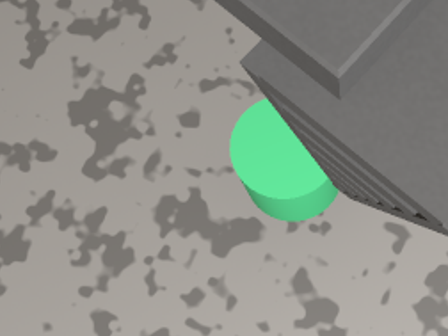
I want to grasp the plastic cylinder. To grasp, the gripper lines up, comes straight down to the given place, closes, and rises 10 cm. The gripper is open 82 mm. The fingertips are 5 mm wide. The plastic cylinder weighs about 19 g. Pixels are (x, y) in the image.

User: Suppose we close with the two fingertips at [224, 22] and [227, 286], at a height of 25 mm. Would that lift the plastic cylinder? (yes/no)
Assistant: no
